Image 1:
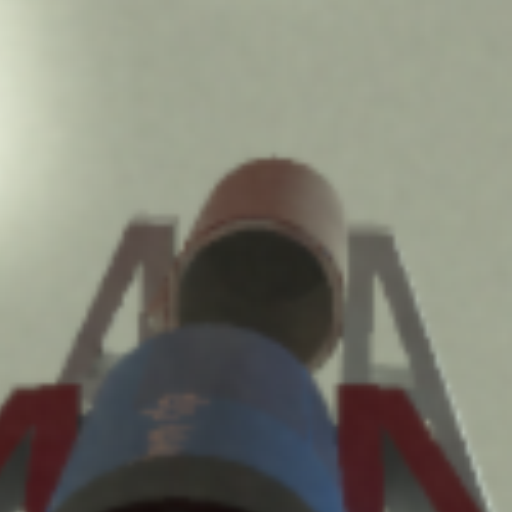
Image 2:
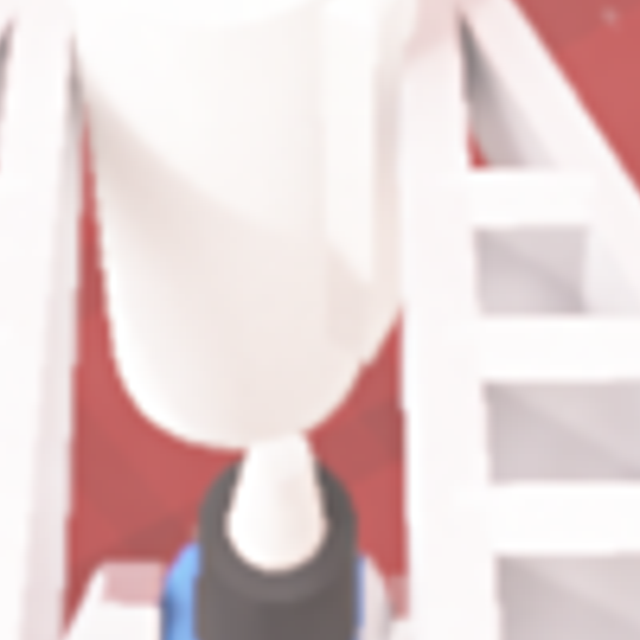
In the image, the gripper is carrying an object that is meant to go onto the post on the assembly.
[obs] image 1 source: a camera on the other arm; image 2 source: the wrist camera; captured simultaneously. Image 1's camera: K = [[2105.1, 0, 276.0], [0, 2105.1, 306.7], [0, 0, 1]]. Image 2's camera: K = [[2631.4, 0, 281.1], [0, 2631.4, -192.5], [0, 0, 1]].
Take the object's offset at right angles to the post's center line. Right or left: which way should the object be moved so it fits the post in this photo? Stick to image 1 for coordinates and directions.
left
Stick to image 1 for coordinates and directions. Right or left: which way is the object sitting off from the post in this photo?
right
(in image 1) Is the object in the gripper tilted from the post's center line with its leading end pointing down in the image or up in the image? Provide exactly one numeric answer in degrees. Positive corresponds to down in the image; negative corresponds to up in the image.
+0.5
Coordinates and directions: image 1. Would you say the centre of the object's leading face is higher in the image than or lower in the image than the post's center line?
higher
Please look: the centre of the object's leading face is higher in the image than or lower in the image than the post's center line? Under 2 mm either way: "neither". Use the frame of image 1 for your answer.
higher
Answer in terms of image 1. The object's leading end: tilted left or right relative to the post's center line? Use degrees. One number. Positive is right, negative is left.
-1.9
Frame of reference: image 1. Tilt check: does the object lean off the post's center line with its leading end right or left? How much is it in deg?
left, 1.9°
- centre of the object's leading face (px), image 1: (255, 306)
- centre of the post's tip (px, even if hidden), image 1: (220, 367)
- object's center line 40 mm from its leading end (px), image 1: (273, 231)
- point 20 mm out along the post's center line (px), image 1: (226, 319)
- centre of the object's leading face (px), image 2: (240, 336)
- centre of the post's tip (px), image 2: (279, 453)
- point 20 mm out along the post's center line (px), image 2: (285, 283)
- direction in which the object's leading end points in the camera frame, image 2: [0.02, 0.65, 0.76]
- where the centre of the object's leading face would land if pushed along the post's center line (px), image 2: (240, 403)
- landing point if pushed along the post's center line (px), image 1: (254, 325)
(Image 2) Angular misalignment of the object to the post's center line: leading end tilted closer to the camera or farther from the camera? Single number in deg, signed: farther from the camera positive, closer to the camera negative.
-0.5
